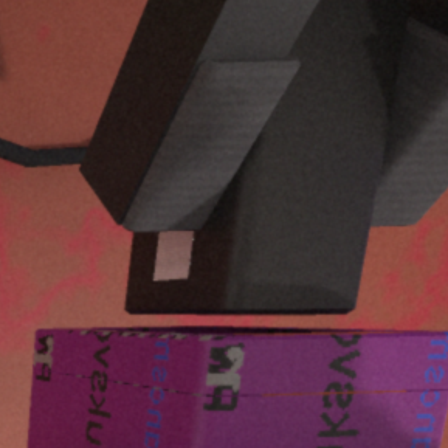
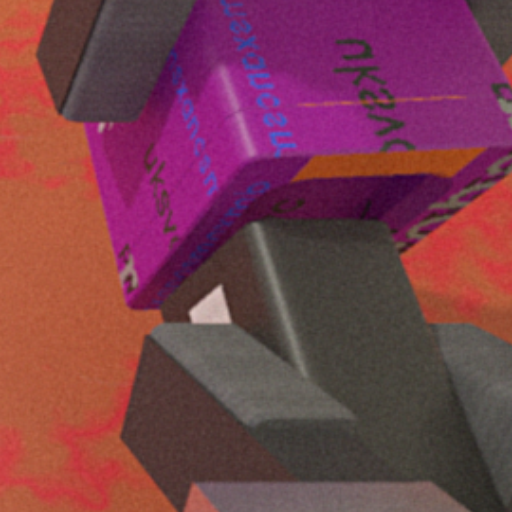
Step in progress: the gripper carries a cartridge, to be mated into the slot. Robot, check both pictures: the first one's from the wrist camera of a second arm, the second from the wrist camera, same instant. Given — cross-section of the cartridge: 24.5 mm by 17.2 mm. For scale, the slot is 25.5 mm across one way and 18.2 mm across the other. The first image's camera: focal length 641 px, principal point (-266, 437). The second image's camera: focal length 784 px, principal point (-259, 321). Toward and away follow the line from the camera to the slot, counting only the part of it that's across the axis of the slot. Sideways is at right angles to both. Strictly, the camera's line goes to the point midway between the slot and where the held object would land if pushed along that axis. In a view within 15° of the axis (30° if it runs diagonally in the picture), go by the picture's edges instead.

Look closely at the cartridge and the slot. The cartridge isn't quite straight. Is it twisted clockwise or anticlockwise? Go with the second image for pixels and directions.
clockwise
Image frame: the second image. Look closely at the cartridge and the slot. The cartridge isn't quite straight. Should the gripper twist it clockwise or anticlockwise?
anticlockwise
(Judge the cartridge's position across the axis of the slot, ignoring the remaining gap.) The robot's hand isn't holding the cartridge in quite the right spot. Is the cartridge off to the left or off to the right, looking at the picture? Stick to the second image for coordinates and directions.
It's off to the left.
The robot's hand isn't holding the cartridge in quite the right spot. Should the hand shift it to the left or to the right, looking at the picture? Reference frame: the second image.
It should shift it to the right.
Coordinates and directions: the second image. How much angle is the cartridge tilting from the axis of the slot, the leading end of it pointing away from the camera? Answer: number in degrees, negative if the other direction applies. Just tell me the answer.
+1
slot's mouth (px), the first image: (208, 329)
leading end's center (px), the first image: (225, 314)
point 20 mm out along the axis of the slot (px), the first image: (227, 179)
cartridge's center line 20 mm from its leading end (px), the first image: (246, 167)
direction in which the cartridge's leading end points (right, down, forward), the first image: [0.00, 0.98, 0.19]
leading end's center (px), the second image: (260, 266)
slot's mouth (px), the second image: (299, 242)
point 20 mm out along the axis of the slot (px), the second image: (351, 386)
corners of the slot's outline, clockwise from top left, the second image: (278, 188), (446, 180), (316, 286), (184, 290)
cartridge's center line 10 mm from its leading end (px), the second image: (282, 335)
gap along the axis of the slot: 2.0 mm
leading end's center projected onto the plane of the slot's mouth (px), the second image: (256, 253)
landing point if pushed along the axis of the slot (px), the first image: (223, 328)
